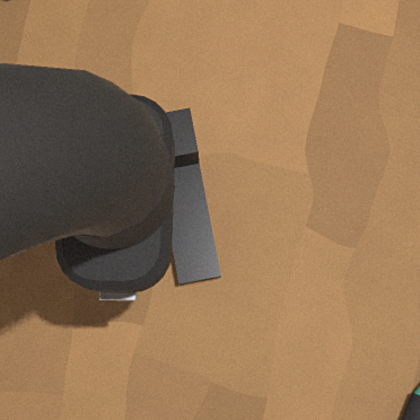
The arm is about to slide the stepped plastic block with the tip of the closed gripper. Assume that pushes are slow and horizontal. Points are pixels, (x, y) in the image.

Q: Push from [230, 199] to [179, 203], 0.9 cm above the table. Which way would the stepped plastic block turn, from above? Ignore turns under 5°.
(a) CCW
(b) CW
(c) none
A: b
